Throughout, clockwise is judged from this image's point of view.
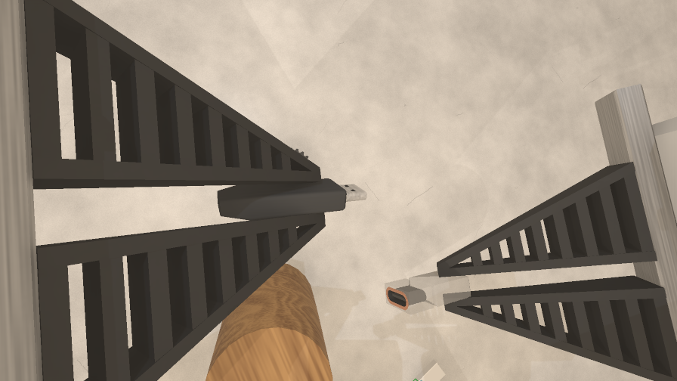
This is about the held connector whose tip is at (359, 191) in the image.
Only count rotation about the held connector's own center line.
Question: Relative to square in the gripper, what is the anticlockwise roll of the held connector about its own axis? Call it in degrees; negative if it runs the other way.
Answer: -24
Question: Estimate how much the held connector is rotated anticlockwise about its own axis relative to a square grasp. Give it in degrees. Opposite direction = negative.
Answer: -24
